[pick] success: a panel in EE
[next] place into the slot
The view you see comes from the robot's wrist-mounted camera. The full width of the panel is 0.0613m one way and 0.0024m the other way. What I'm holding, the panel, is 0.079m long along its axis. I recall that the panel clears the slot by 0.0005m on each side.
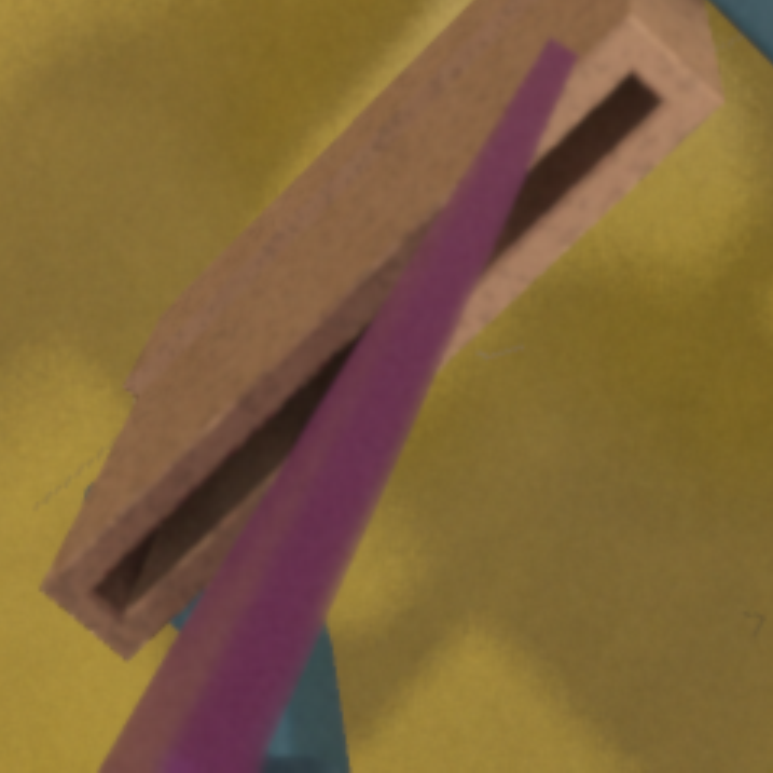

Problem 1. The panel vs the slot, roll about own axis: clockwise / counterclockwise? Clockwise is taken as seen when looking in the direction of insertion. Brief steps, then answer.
Across its leading end, its midline runs from (346, 363) to (373, 380)
Matched to the slot, that would run from (348, 360) to (371, 382)
So it's rolled about 13° counterclockwise
=> counterclockwise
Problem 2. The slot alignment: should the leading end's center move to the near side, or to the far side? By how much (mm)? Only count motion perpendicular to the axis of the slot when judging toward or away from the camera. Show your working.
Leading end at (360, 371), slot at (360, 362)
Gap along the axis ≈ 0.9 mm
Pushed straight in, it lands at (361, 366)
Its miss has a component of 3.3 px to the far side
Scale that way ≈ 11.69 px/mm
Offset = 3.3 / 11.69 = 0.3 mm
=> 0.3 mm to the near side
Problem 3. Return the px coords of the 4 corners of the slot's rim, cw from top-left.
(89, 593), (630, 72), (664, 103), (121, 619)
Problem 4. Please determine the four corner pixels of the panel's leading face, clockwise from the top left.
(548, 39), (577, 57), (195, 662), (170, 646)
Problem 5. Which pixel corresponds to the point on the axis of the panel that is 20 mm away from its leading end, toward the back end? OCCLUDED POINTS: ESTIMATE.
(286, 506)
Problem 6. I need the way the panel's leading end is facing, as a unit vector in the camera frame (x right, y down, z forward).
[0.19, -0.23, 0.95]
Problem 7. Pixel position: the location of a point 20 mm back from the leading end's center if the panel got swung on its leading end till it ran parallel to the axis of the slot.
(319, 519)
